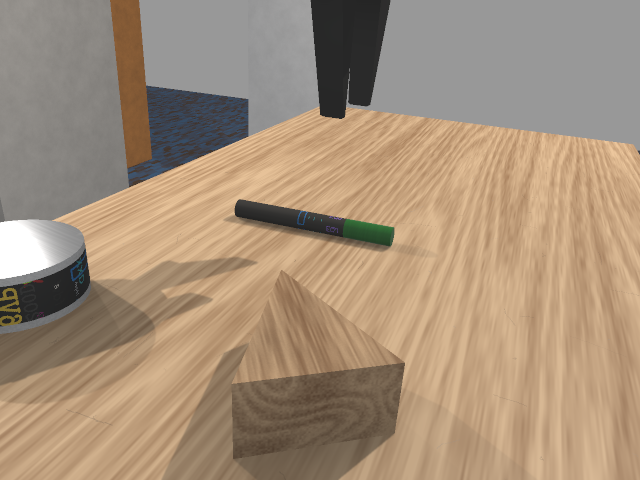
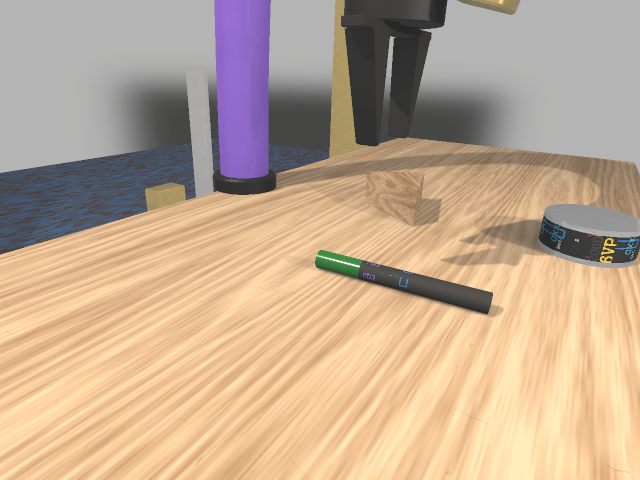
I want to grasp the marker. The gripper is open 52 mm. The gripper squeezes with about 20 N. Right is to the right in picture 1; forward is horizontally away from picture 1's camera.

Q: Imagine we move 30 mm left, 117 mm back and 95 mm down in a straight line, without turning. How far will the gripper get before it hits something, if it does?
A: About 122 mm
